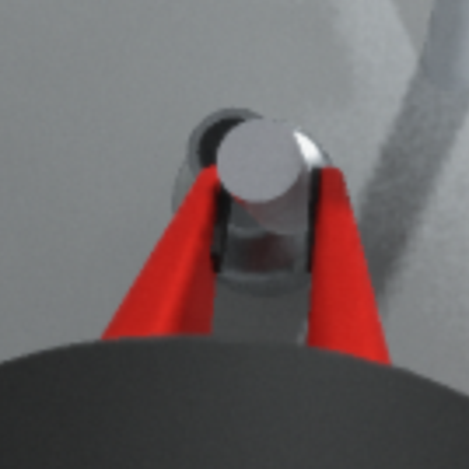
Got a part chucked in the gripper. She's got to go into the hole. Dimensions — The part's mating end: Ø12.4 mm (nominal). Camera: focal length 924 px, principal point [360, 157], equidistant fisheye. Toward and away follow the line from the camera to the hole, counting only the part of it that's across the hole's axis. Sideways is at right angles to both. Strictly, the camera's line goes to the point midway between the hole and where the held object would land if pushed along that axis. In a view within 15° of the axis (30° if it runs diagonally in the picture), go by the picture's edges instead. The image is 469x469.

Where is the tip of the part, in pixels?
[285, 204]

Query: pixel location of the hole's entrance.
[231, 150]

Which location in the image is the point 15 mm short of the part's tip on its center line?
[270, 177]

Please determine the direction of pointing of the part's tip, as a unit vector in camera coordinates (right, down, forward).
[0.09, 0.33, 0.94]

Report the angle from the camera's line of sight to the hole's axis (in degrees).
21

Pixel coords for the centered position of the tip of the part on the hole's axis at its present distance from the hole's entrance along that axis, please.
[229, 145]

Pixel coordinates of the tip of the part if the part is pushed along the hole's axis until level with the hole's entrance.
[287, 208]

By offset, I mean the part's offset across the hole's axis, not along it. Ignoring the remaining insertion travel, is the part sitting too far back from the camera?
No.

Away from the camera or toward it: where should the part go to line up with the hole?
Away from it

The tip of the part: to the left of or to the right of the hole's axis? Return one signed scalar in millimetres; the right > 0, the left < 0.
+4.8

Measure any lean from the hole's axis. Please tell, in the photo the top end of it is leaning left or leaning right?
left

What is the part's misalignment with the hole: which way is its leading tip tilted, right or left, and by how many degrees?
Right, 3 degrees

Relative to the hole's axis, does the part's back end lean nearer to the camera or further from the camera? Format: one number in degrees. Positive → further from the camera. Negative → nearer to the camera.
+2
